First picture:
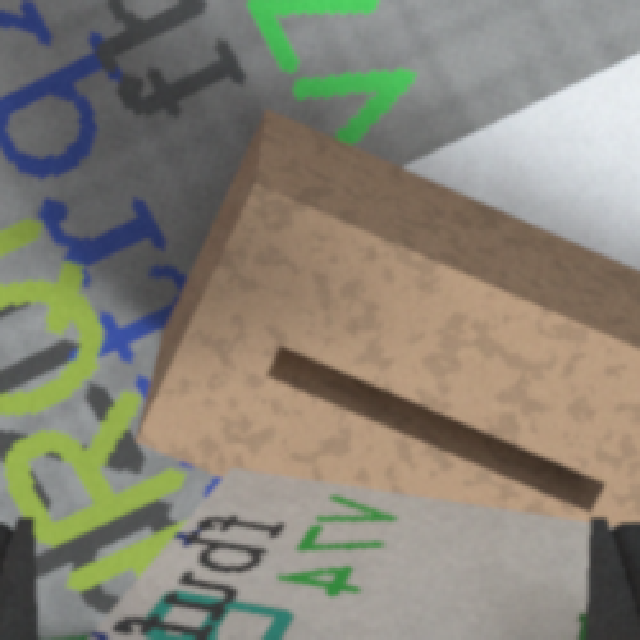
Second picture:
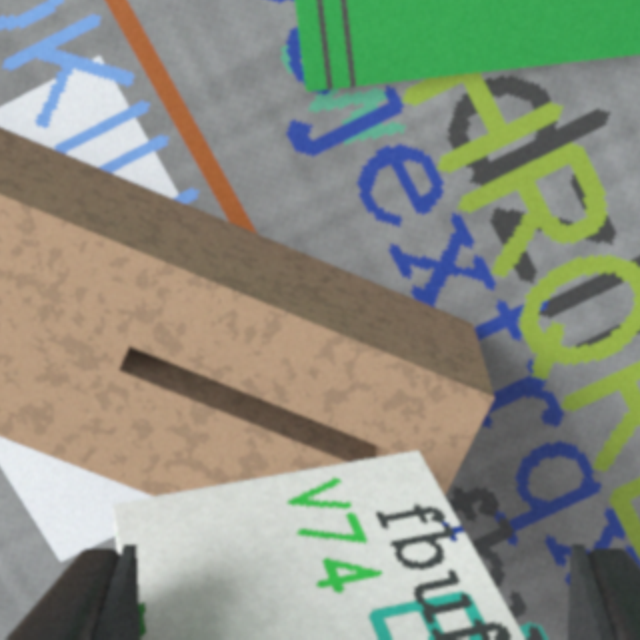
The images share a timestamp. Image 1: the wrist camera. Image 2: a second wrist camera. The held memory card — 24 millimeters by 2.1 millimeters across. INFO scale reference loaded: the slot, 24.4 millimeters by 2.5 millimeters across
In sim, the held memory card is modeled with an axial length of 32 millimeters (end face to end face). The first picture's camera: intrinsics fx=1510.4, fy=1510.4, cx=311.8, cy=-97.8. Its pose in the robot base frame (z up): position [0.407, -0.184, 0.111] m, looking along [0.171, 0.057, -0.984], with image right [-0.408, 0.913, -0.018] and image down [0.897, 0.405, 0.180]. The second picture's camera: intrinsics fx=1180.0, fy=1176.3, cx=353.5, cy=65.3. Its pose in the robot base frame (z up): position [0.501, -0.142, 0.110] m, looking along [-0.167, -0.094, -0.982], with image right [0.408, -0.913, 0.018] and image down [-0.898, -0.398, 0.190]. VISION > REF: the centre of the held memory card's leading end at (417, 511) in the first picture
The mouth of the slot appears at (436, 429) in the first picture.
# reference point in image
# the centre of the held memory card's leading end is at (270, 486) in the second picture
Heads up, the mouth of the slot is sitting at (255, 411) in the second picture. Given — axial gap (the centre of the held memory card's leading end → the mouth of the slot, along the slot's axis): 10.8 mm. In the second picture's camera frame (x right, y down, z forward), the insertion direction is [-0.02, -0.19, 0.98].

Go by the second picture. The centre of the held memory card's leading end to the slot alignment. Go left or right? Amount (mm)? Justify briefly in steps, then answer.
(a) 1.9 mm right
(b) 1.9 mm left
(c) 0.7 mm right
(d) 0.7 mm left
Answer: Leading end at (270, 486), slot at (255, 411)
Gap along the axis ≈ 10.8 mm
Pushed straight in, it lands at (277, 418)
Its miss has a component of 22.2 px right
Scale that way ≈ 11.61 px/mm
Offset = 22.2 / 11.61 = 1.9 mm
Final answer: b
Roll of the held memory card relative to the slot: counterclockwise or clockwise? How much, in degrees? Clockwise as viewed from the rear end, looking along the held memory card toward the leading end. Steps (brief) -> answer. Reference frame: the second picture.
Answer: Across its leading end, its midline runs from (113, 513) to (416, 460)
Matched to the slot, that would run from (124, 456) to (402, 513)
So it's rolled about 24° counterclockwise
Final answer: counterclockwise, 24°
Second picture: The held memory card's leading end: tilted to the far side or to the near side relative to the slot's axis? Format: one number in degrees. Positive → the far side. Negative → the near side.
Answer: -6
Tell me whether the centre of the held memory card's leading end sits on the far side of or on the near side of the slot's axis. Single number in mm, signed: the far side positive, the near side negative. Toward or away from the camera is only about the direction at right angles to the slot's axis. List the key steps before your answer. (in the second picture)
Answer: The second picture: leading end at (270, 486), slot at (255, 411)
The first picture: leading end at (417, 511), slot at (436, 429)
Let g be the gap along the axis, d the offset away from the second picture's camera, and s the offset to the right in the second picture
s ≈ 1.9 mm
In the second picture it looks 5.4 mm out along the axis: 0.46 g + 0.89 d - 0.02 s = 5.4
In the first picture it looks 4.6 mm out along the axis: 0.5 g - 0.84 d - 0.21 s = 4.6
Solving: g = 10.8 mm, d = 0.5 mm
Final answer: 0.5
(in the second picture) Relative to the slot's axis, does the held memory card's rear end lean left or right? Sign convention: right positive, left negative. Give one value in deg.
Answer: 17
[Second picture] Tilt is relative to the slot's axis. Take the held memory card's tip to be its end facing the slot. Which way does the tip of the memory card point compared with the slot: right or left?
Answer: Left
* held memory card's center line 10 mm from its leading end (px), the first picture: (377, 590)
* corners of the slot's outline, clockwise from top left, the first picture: (280, 345), (606, 483), (590, 513), (265, 376)
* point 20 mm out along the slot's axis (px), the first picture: (459, 620)
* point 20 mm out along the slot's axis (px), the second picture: (237, 548)
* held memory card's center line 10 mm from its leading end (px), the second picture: (303, 576)
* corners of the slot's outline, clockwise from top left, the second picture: (129, 345), (390, 450), (378, 474), (118, 370)
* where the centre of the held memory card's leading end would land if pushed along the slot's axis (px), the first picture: (409, 420)
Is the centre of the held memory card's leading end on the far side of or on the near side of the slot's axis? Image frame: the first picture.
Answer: near side
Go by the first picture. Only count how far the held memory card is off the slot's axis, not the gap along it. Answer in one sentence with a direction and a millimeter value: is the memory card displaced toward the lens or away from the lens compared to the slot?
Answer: It is displaced 0.9 mm toward the lens.
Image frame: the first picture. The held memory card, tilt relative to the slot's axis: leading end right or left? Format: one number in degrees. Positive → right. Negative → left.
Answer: 15
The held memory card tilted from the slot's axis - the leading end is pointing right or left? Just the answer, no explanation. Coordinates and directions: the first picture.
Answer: right
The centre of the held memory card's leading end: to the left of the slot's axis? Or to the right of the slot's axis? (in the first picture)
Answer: left
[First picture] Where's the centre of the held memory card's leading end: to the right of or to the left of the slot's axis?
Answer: left
